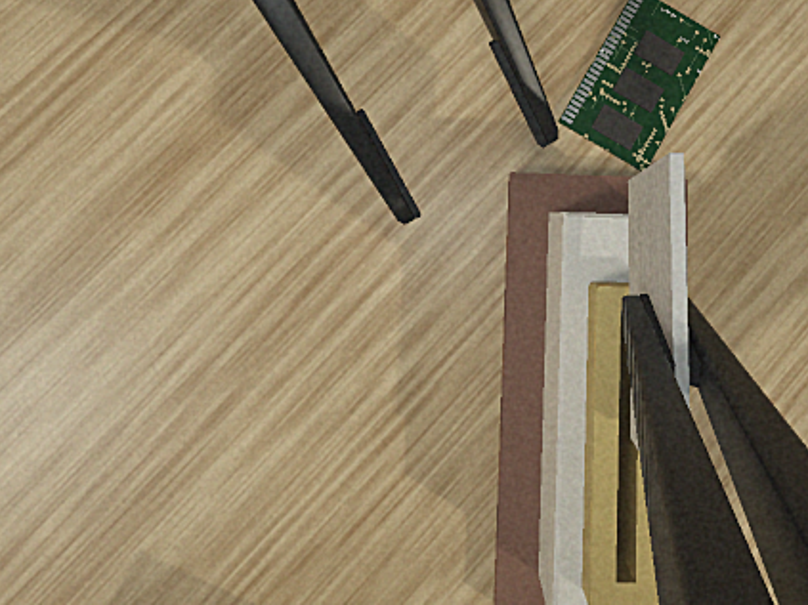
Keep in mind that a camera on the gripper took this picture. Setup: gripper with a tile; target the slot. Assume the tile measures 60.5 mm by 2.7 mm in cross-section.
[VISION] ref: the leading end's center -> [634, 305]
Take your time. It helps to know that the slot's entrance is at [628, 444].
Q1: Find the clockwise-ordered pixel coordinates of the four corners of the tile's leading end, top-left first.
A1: [627, 180], [638, 181], [642, 437], [630, 437]

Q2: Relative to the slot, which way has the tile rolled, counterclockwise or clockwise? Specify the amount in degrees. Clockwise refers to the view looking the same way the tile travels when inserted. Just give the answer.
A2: Counterclockwise, 1°

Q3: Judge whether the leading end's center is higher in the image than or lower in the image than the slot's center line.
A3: Higher

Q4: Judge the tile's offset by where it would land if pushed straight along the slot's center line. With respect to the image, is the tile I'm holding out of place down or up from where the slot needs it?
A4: up

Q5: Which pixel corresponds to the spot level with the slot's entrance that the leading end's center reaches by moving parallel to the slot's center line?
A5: [631, 304]

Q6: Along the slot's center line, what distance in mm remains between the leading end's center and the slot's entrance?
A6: 2.9 mm

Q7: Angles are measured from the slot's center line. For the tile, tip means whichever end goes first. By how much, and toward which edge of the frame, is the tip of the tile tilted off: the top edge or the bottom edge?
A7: 3° toward the bottom edge

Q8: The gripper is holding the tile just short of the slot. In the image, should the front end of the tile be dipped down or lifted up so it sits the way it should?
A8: up

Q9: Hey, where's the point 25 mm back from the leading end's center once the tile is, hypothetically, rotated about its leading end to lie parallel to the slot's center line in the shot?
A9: [663, 320]

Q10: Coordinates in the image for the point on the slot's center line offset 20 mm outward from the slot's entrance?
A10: [649, 473]

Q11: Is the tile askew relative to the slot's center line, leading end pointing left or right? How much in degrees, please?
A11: Right, 5°

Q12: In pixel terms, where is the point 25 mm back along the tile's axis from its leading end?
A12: [653, 314]
